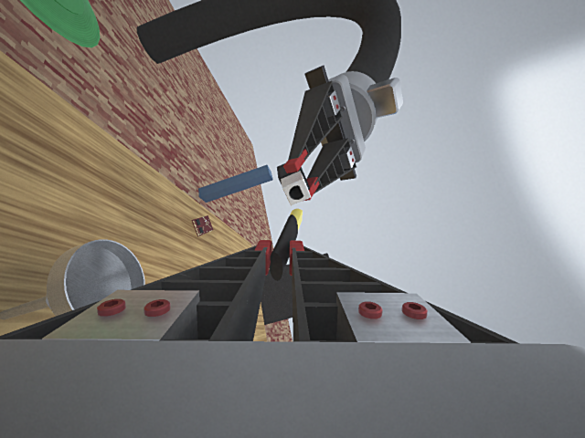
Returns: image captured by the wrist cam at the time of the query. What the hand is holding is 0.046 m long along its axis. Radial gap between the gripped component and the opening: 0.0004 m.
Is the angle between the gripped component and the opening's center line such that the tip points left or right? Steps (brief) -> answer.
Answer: Tip at (298,214)
30 mm back along its center line: (284,246)
If it were straight, that would be at (304,242)
The difference has a component of 20.6 px left
At about 1.81 px/mm, that's 20.6 / 1.81 = 11.4 mm
Its rear end leans asin(11.4 / 30) = 22° that way, so its tip points right
Final answer: Right

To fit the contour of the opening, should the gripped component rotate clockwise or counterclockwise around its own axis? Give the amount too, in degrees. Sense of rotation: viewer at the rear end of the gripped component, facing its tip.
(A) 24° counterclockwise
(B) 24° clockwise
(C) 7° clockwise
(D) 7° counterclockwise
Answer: A

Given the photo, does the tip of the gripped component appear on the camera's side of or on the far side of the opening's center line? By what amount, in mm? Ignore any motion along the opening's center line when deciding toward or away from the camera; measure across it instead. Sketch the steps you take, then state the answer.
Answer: Tip at (298,214), opening at (296,192)
Gap along the axis ≈ 21.2 mm
Pushed straight in, it lands at (294,199)
Its miss has a component of 5.9 px away from the camera
Scale that way ≈ 1.25 px/mm
Offset = 5.9 / 1.25 = 4.7 mm
Final answer: Far side, 4.7 mm

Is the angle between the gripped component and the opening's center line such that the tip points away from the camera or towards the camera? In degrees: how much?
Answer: Towards, 2°
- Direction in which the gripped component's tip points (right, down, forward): [0.27, -0.61, 0.75]
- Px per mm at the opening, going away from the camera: 1.3
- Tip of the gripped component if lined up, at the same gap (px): (300,207)
